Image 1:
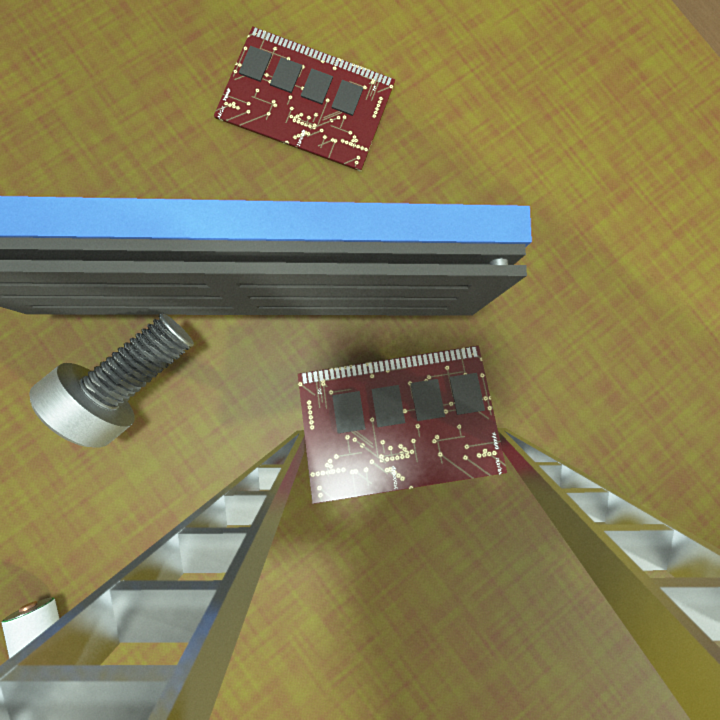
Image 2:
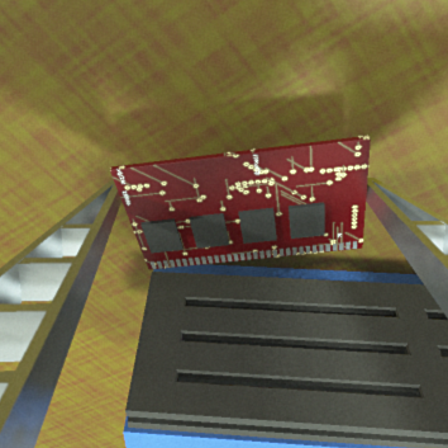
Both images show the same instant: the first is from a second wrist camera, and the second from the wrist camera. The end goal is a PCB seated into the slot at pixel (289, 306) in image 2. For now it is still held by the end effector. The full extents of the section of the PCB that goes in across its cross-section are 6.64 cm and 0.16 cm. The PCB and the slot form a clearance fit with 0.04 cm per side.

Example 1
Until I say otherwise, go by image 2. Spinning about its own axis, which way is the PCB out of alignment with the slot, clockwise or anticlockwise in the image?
It's out anticlockwise.

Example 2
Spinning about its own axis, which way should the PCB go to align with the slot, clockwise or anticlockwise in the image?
It should go clockwise.

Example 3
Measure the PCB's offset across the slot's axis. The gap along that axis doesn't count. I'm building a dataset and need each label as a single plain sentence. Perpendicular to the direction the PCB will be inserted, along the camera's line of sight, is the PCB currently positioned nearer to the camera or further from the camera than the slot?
It is positioned further from the camera.

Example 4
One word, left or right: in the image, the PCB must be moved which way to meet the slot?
right

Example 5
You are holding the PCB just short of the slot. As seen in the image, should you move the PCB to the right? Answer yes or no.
Yes

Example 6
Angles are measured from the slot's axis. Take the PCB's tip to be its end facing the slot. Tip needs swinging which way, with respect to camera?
Toward the camera.

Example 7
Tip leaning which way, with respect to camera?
Away from the camera.

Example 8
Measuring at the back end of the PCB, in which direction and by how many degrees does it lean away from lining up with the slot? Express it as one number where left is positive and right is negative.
+7°

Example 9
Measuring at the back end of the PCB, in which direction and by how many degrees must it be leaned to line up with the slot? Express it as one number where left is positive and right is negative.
-7°
